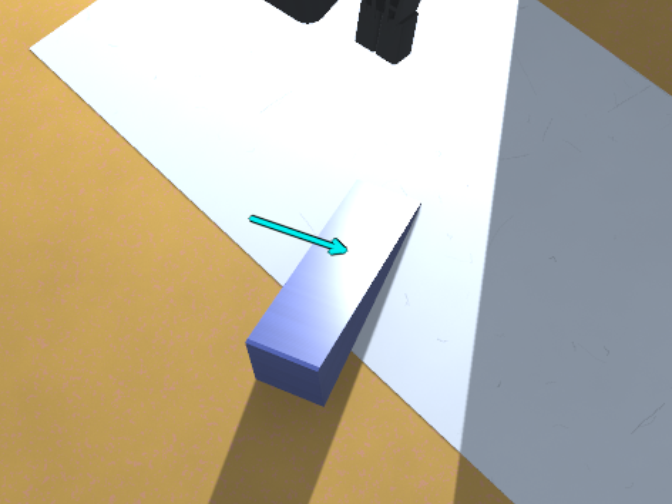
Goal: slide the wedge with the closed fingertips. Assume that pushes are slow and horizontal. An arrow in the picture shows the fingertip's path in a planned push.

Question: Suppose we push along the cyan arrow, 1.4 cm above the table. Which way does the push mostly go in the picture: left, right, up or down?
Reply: right

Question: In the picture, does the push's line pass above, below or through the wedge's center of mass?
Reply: Above it

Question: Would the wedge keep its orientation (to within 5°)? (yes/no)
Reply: no
